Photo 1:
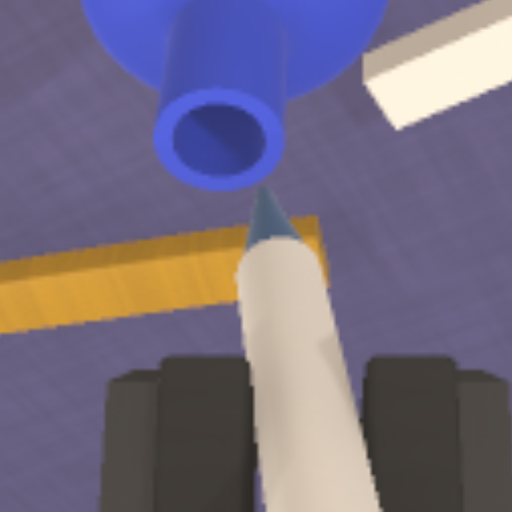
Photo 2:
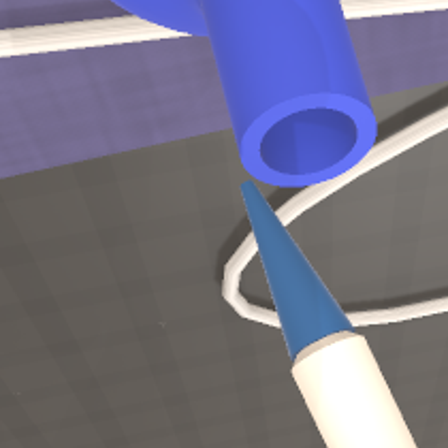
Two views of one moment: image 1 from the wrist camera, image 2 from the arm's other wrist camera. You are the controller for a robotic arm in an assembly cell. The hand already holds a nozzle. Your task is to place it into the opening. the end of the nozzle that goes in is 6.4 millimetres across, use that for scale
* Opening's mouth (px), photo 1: [218, 141]
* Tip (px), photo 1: [263, 191]
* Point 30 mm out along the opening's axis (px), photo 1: [199, 385]
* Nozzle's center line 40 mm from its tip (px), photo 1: [309, 437]
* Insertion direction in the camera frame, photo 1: [0.00, -0.77, 0.64]
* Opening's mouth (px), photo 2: [309, 142]
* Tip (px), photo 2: [246, 184]
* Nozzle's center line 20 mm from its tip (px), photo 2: [343, 387]
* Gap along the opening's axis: 2 mm
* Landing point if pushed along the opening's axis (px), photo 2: [242, 167]
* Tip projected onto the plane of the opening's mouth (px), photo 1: [263, 180]
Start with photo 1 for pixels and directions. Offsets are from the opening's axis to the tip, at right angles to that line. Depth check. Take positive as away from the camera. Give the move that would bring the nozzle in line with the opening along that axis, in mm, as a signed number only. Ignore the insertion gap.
-5
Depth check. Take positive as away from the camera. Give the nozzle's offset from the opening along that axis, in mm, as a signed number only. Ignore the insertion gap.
+5
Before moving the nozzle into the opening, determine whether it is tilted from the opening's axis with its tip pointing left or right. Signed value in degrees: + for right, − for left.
-5
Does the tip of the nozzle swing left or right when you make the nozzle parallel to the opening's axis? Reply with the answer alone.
Right
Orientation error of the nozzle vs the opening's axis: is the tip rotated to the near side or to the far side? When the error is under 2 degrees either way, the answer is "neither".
Far side
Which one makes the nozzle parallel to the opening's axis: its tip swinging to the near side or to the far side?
Near side
